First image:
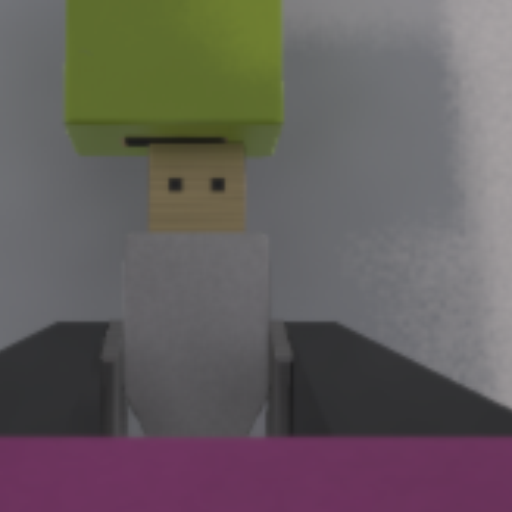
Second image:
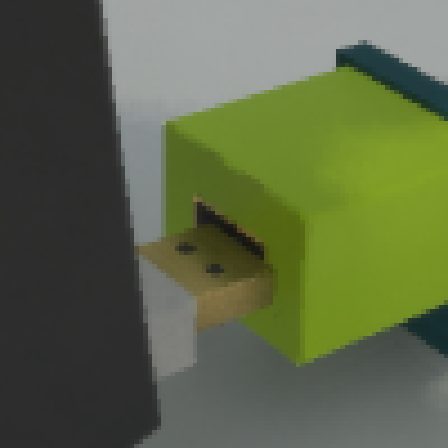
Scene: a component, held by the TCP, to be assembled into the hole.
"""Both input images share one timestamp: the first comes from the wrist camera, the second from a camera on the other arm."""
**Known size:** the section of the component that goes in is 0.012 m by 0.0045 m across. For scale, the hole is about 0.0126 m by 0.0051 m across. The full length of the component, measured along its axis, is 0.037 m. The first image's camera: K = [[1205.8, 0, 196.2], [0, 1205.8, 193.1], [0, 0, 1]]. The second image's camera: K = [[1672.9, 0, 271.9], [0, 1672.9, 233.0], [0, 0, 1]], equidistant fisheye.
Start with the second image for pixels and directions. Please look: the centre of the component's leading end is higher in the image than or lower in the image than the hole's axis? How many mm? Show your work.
Tip at (242,262), hole at (228,241)
Gap along the axis ≈ 0.2 mm
Pushed straight in, it lands at (244,261)
Its miss has a component of 24.2 px down in the image
Scale that way ≈ 9.23 px/mm
Offset = 24.2 / 9.23 = 2.6 mm
=> lower, 2.6 mm

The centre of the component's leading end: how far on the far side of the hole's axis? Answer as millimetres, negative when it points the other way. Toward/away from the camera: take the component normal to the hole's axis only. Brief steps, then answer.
The second image: tip at (242,262), hole at (228,241)
The first image: tip at (196,145), hole at (174,141)
Let g be the gap along the axis, d the offset away from the second image's camera, and s the offset downward in the second image
s ≈ 2.6 mm
In the second image it looks -0.6 mm out along the axis: 0.86 g + 0.51 d = -0.6
In the first image it looks 2.8 mm across the axis (right is positive): -0.78 d + 0.62 s = 2.8
Solving: g = 0.2 mm, d = -1.5 mm
=> -1.5

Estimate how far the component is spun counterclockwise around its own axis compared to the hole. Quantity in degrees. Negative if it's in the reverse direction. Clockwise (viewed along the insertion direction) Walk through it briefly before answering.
Across its tip, its midline runs from (241,280) to (243,244)
Matched to the hole, that would run from (241,280) to (243,244)
So it's rolled about 0°
=> 0
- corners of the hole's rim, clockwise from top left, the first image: (123,137), (224,137), (223,146), (125,146)
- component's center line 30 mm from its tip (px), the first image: (196,382)
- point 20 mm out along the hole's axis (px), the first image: (174,299)
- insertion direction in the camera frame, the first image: [0.00, -0.98, 0.18]
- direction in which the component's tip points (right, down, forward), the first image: [0.00, -0.98, 0.21]
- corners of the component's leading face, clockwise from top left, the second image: (210,221), (277,268), (275,305), (209,256)
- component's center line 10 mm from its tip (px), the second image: (165,289)
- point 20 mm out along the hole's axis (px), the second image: (72,299)
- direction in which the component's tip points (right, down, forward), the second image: [0.79, -0.27, 0.54]
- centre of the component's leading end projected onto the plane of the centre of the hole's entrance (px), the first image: (196,143)
